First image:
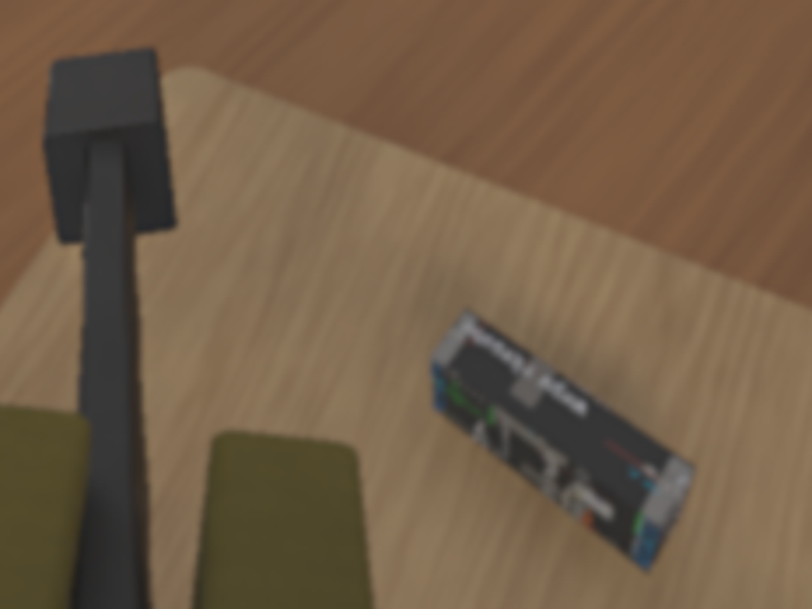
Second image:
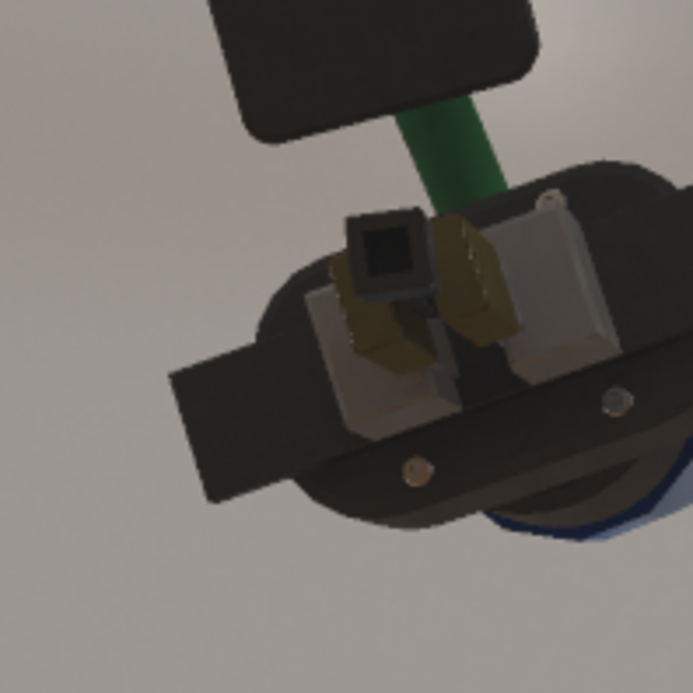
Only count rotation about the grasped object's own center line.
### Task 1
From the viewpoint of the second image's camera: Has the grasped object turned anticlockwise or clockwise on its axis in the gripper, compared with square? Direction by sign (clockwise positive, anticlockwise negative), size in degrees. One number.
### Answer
12

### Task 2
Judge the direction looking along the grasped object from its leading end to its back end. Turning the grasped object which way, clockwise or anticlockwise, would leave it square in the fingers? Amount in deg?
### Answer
12 deg anticlockwise

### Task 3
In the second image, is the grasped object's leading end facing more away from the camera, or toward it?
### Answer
toward
